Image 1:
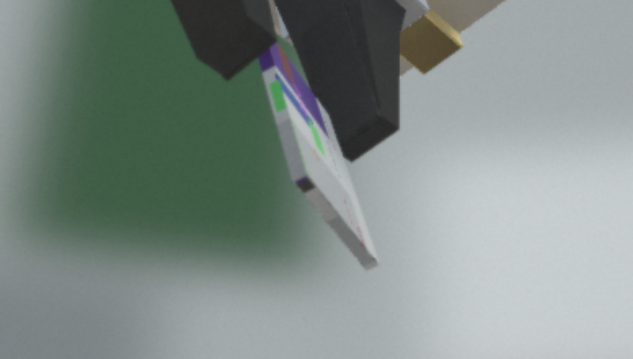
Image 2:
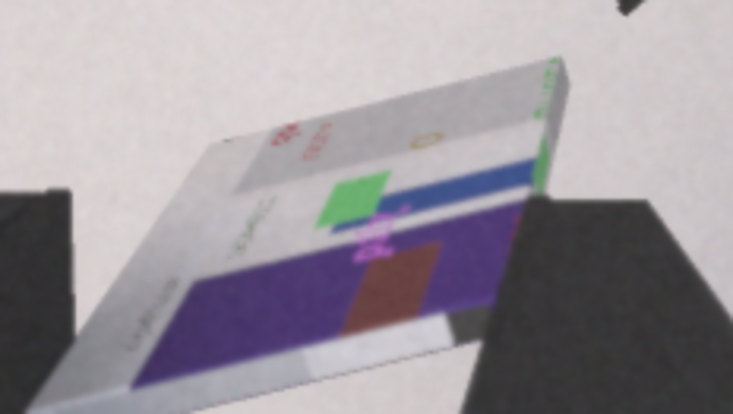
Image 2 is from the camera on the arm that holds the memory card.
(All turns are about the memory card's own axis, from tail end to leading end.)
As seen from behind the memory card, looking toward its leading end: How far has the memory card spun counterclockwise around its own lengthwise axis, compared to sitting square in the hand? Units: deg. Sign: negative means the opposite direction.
15

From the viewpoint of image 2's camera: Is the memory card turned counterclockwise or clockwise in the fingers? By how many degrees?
15° counterclockwise
